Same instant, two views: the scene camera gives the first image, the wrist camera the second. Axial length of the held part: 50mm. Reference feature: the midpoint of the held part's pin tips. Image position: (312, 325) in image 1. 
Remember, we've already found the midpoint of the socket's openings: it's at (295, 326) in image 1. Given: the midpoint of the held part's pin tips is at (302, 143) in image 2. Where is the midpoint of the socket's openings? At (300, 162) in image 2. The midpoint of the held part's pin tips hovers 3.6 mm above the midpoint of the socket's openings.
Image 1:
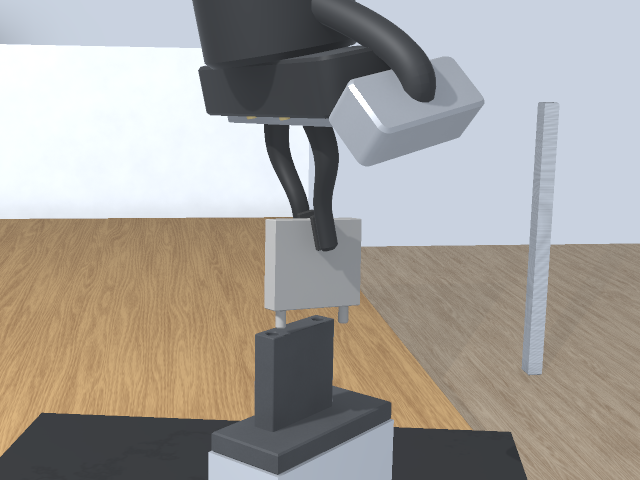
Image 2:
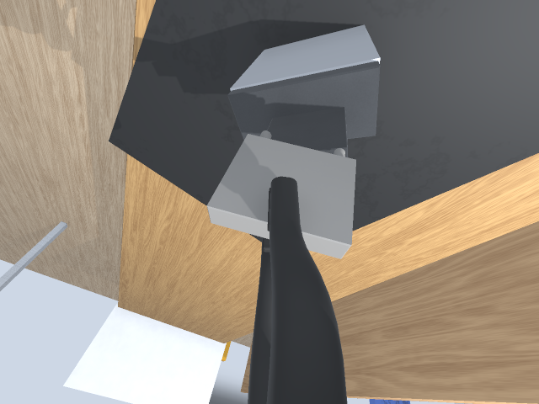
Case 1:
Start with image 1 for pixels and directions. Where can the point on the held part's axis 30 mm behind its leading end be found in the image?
(313, 261)
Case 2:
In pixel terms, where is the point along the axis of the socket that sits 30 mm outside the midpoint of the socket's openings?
(296, 265)
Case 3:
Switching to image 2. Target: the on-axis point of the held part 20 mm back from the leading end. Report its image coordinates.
(293, 172)
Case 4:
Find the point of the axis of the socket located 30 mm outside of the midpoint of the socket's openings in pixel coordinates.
(292, 204)
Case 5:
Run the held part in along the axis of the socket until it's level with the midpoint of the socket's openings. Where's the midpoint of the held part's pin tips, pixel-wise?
(303, 139)
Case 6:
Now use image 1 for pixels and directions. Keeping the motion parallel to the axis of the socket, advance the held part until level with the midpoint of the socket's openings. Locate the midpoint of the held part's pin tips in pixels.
(312, 332)
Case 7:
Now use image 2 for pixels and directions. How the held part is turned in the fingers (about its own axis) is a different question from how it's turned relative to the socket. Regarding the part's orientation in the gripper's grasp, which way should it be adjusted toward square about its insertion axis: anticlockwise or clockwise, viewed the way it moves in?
Clockwise
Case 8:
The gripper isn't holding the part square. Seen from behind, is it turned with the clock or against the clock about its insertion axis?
It's turned against the clock.
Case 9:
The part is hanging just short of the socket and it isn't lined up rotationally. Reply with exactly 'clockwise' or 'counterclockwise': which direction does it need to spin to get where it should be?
counterclockwise
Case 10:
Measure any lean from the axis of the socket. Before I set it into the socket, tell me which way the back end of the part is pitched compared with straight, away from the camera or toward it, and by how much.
Away from the camera by 5°
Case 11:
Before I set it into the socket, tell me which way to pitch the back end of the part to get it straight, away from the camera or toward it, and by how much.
Toward the camera by 5°
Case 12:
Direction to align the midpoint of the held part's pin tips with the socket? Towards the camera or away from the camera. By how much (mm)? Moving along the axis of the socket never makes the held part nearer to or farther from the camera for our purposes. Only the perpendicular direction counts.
away, 13.4 mm
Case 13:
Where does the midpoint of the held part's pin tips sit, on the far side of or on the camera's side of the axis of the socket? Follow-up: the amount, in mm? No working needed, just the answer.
camera's side, 13.4 mm
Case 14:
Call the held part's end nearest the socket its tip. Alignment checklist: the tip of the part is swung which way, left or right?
right
